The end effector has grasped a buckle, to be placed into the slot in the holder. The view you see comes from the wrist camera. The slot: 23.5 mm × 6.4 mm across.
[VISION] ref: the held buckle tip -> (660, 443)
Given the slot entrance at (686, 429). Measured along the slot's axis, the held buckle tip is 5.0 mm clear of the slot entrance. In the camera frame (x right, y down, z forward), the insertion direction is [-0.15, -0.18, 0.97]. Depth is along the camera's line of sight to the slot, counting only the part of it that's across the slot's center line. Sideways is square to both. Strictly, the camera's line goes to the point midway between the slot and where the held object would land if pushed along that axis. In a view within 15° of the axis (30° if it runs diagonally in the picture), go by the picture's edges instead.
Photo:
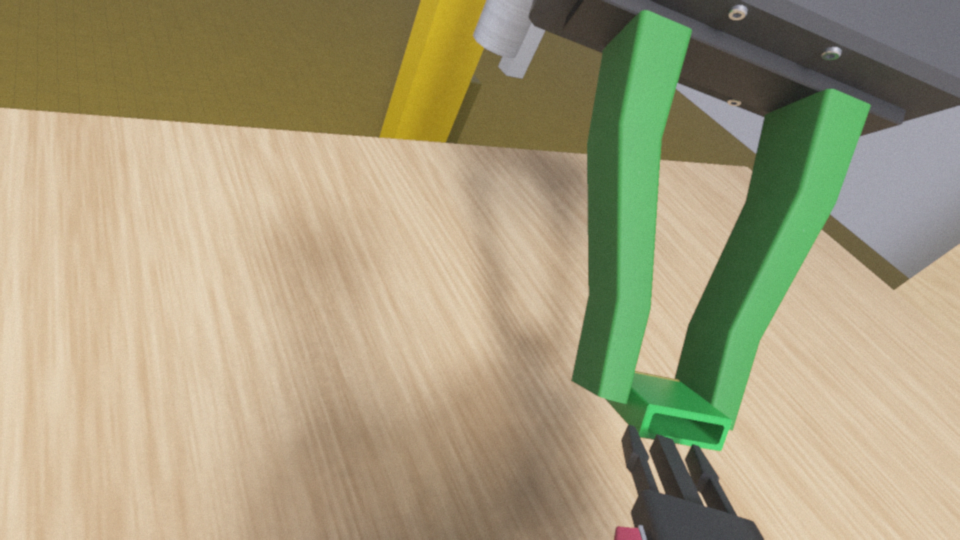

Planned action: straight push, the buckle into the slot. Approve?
Not yet. Tilt the buckle's tail end 13.4 degrees toward the top of the picture and 5.6 degrees further from the camera, pivoting on its leading end. Shift the buckle 8 mm toward the top of the picture and 7 mm further from the camera. Then push it straight in.
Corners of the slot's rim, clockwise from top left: (653, 412), (725, 425), (718, 445), (646, 432)
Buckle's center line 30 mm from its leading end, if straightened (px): (730, 517)
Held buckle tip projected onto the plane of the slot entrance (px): (651, 434)
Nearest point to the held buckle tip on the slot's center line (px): (696, 438)
